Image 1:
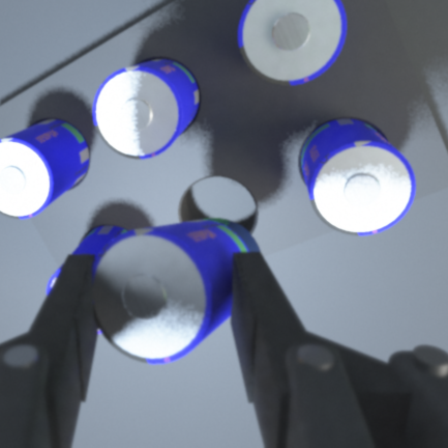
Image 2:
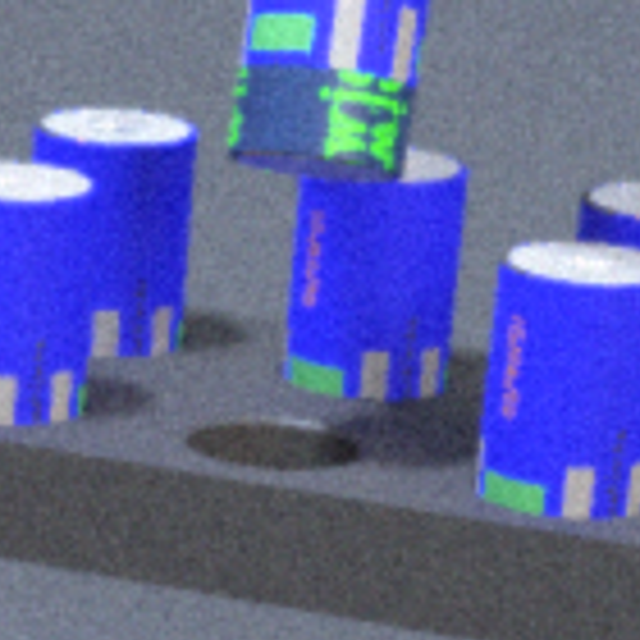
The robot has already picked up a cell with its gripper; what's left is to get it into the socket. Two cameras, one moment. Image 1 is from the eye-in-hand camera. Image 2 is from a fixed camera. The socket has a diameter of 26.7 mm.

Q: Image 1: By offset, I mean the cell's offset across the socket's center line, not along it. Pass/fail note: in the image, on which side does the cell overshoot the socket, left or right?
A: Right
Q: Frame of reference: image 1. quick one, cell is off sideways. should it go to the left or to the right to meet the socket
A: to the left
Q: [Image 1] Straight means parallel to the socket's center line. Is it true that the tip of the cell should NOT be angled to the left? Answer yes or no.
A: no
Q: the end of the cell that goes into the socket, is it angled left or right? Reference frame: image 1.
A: right
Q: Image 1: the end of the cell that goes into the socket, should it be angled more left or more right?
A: left
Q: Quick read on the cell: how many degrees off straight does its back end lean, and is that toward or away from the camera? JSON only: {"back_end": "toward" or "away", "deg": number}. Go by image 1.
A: {"back_end": "toward", "deg": 14}
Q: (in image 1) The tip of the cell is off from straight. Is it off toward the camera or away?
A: away
